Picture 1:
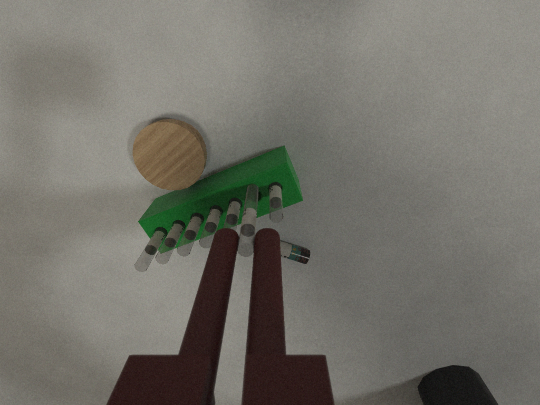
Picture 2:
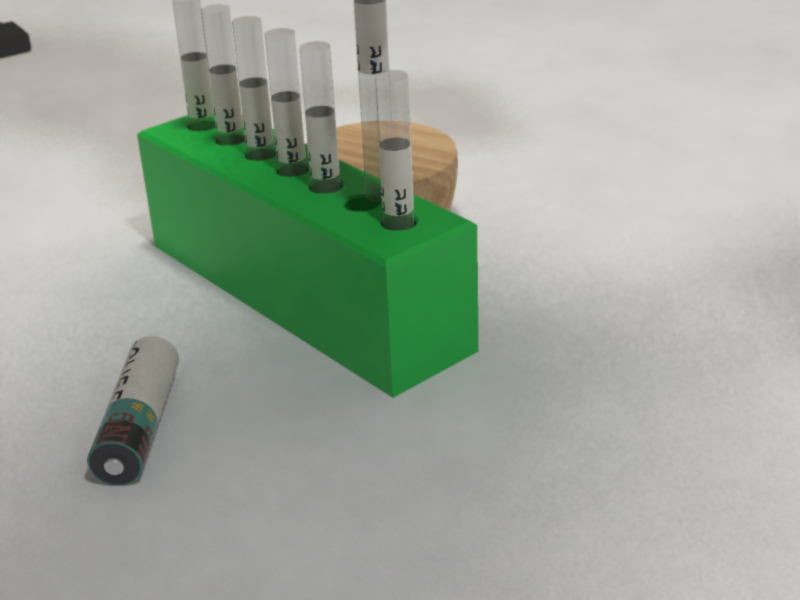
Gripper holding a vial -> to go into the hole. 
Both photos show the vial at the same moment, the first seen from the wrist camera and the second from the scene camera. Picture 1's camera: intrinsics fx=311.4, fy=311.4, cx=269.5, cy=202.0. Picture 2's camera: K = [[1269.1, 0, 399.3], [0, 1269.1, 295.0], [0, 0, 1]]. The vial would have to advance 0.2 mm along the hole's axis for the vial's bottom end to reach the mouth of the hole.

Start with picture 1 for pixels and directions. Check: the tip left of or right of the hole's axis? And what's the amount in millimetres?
Left, 2.2 mm
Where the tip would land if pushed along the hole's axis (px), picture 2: (380, 196)
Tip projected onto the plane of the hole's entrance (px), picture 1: (252, 188)
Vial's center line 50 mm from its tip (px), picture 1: (248, 222)
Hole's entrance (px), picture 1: (255, 196)
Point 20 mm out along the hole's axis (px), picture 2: (357, 138)
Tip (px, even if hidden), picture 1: (252, 188)
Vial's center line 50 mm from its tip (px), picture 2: (371, 29)
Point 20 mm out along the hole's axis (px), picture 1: (253, 208)
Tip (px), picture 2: (380, 196)
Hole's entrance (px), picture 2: (361, 202)
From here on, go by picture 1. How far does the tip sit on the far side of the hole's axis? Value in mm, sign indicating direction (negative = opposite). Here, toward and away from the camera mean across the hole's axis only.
-6.1
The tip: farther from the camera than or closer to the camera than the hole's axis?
Closer
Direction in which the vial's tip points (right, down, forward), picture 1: [0.00, -0.44, 0.90]
